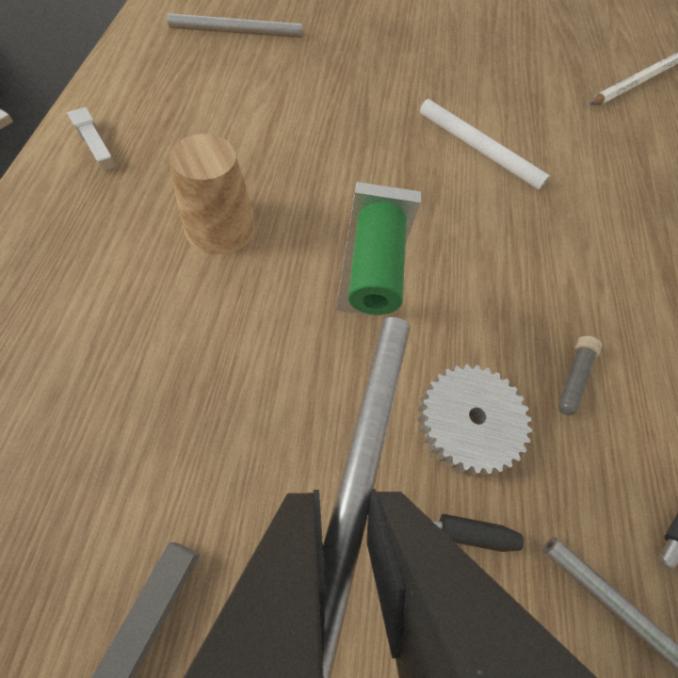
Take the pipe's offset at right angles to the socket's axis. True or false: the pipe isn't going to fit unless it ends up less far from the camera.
False
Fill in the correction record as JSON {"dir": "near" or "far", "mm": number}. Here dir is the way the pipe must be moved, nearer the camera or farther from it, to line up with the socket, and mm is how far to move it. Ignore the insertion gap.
{"dir": "far", "mm": 10.3}
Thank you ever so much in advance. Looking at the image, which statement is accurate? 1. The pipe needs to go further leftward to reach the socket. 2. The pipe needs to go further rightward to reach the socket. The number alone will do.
1
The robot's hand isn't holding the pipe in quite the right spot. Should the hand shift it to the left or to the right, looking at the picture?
It should shift it to the left.
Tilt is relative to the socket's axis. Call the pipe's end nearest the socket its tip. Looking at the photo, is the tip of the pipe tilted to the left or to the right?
To the right.
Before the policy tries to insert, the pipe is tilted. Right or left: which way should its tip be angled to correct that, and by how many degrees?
Left, 9 degrees
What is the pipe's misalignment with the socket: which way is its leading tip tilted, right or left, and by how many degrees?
Right, 9 degrees
